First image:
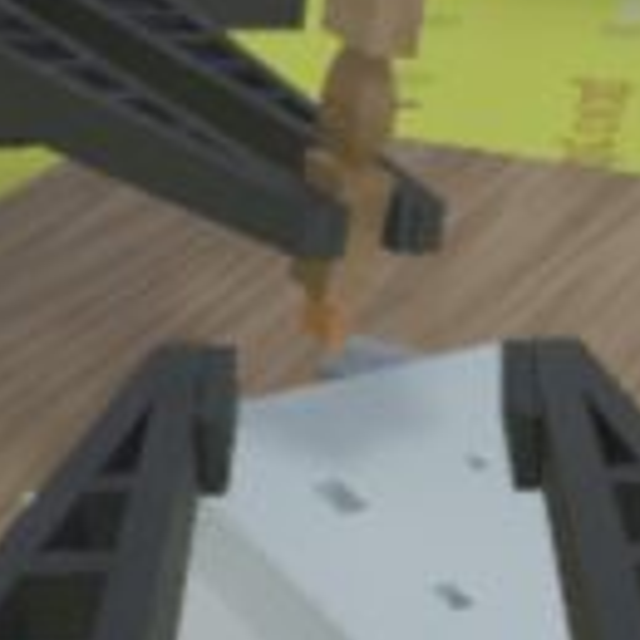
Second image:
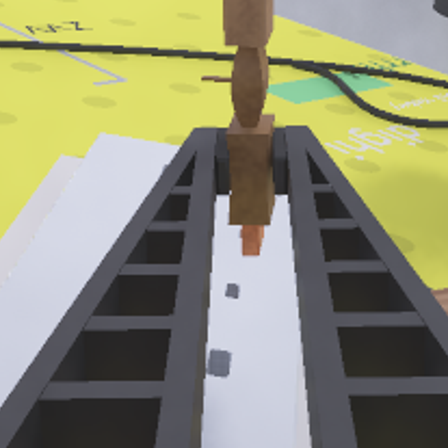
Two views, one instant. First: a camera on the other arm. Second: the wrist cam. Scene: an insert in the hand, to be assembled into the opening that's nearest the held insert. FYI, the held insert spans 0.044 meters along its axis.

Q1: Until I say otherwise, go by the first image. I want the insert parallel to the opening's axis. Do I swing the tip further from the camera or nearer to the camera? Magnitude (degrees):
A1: further, 5 degrees
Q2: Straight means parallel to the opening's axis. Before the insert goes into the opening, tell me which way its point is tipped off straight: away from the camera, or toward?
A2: Toward
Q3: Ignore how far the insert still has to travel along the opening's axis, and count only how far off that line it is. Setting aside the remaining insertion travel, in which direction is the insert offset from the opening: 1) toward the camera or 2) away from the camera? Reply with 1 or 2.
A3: 1
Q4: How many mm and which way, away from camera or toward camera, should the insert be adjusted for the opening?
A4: 1.7 mm away from the camera.
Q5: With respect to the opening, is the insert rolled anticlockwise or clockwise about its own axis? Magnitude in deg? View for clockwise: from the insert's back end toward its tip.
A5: clockwise, 2 degrees
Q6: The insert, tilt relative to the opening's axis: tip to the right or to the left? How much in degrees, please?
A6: left, 8 degrees
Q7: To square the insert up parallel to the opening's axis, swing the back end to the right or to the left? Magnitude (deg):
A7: left, 8 degrees
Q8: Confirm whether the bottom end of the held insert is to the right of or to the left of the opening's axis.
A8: left
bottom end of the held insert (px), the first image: [324, 339]
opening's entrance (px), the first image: [339, 496]
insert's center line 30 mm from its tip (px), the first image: [363, 72]
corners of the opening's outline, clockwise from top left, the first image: [309, 485], [337, 478], [370, 507], [341, 515]
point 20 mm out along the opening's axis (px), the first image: [338, 335]
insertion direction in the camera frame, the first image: [0.00, 0.92, 0.39]
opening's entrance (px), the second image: [218, 363]
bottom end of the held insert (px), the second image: [252, 247]
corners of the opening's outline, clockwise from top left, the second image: [210, 348], [232, 352], [228, 378], [204, 374]
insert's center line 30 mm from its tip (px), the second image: [249, 57]
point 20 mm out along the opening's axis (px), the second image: [237, 248]
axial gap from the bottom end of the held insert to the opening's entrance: 20.4 mm
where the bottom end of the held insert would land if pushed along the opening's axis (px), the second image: [233, 362]
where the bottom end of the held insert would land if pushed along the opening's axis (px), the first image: [325, 504]
